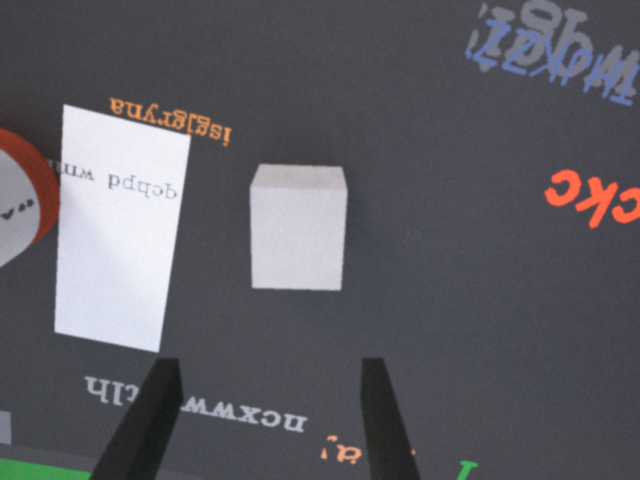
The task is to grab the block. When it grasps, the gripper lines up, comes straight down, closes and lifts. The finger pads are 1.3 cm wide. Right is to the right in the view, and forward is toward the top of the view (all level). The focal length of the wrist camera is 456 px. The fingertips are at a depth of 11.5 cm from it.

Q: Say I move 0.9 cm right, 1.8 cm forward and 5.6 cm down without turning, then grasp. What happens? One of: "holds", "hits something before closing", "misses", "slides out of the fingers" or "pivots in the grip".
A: holds

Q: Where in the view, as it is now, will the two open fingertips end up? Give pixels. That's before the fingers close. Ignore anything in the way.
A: [244, 230] and [373, 230]

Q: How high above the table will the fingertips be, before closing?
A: 2.2 cm
